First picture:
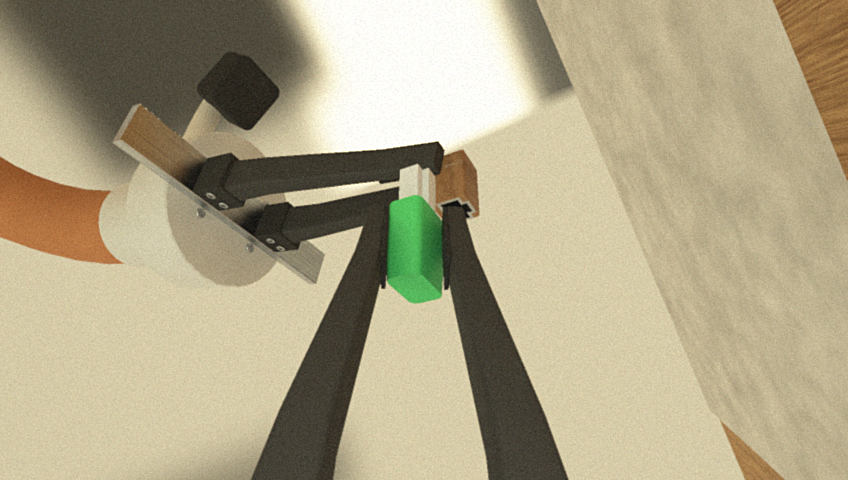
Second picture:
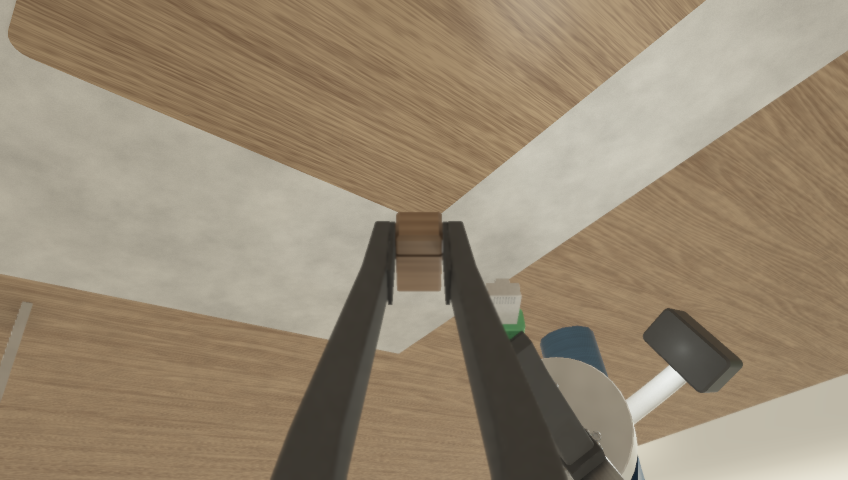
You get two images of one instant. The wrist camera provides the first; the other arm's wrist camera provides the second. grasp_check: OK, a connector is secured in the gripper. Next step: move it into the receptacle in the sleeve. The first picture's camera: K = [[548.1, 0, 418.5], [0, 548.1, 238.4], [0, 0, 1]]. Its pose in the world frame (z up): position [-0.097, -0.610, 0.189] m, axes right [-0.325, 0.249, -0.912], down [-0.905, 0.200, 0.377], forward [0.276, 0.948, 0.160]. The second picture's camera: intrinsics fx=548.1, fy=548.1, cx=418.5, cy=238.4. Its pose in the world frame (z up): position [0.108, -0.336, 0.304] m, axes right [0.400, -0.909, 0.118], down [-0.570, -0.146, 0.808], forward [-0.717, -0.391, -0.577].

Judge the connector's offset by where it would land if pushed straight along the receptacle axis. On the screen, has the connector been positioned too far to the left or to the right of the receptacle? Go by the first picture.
It has been positioned too far to the left.

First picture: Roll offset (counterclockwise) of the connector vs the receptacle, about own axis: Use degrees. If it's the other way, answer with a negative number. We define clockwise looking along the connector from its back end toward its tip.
0

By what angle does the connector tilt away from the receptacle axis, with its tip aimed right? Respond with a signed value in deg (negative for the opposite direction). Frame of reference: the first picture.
0

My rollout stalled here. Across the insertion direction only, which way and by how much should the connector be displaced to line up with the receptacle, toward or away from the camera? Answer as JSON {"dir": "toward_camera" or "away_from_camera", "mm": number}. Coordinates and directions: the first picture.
{"dir": "away_from_camera", "mm": 26.4}
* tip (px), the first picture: (417, 176)
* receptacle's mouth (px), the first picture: (455, 211)
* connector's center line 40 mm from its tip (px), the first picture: (415, 280)
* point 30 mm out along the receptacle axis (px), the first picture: (457, 280)
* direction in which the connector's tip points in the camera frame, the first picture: [0.01, -0.83, 0.56]
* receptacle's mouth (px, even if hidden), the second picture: (419, 277)
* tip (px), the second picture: (503, 289)
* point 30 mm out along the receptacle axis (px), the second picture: (419, 333)
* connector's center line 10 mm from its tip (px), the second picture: (501, 308)
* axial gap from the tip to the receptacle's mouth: 5.2 mm
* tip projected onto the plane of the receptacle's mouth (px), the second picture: (505, 278)
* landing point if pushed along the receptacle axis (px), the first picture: (417, 165)
